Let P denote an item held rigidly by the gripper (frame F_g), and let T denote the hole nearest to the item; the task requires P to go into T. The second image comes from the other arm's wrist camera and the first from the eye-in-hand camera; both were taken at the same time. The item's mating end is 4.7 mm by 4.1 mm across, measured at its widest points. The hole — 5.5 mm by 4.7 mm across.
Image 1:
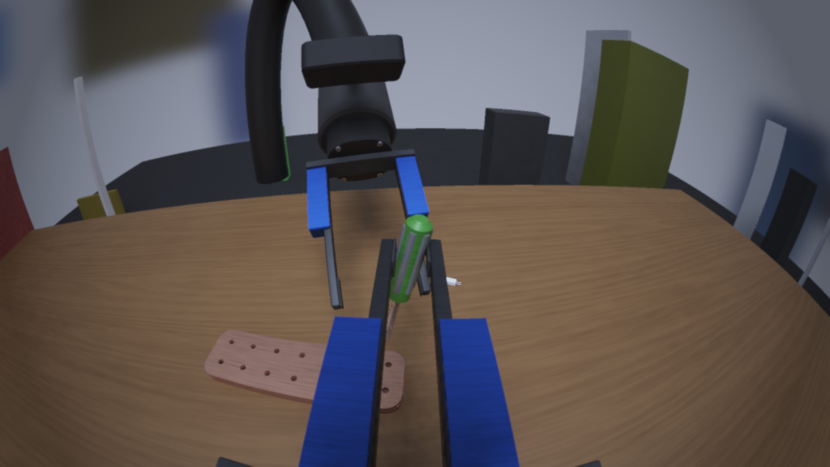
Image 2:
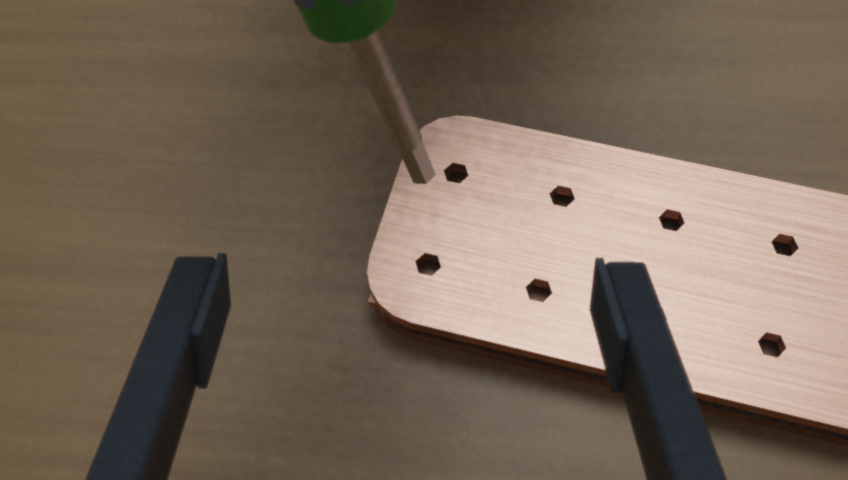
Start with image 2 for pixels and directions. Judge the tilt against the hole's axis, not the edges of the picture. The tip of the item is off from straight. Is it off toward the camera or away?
toward
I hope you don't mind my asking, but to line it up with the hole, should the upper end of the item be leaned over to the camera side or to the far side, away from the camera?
Camera side
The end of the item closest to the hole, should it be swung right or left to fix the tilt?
It should be swung left.
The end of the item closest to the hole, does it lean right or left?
It leans right.
